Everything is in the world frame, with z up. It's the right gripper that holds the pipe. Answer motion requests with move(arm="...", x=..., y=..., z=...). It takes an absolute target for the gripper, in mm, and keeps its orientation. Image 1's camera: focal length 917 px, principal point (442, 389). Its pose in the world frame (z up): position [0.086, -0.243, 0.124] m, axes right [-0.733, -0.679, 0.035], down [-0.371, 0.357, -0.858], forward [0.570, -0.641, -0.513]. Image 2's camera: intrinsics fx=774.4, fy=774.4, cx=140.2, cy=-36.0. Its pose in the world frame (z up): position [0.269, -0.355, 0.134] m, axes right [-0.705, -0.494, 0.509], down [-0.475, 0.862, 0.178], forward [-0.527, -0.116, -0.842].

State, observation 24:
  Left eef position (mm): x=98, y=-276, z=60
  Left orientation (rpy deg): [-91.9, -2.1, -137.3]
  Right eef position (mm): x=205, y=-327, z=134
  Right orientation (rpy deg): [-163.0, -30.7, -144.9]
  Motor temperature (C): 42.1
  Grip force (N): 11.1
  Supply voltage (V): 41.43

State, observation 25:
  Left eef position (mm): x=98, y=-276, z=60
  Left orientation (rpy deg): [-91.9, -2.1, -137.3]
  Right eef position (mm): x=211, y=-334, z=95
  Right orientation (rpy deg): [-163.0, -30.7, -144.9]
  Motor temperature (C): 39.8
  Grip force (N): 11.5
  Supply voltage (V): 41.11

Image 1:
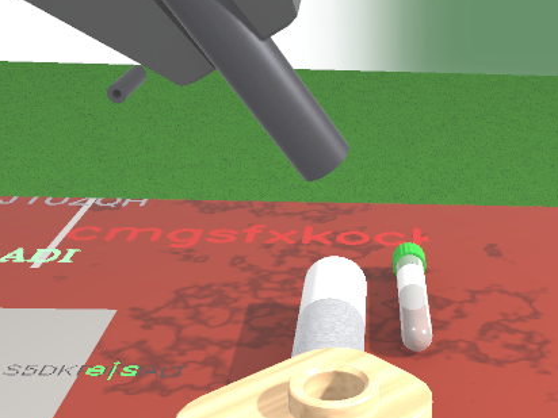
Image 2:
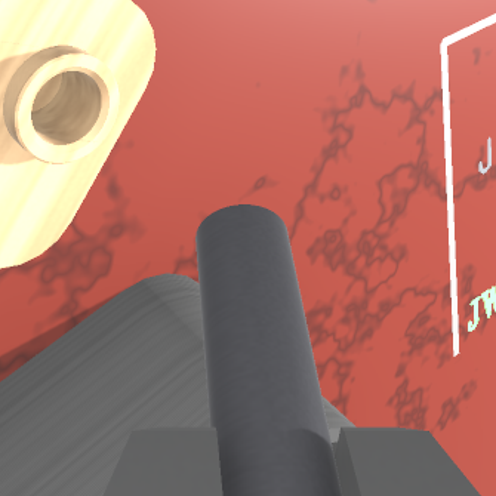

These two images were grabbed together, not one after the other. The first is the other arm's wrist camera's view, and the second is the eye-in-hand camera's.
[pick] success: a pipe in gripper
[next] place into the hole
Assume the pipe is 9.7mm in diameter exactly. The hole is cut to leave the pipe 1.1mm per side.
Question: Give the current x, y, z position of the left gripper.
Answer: x=98, y=-276, z=60
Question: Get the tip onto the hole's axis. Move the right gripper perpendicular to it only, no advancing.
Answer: move(arm="right", x=210, y=-333, z=95)
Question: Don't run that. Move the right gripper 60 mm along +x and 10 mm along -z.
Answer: move(arm="right", x=271, y=-334, z=85)
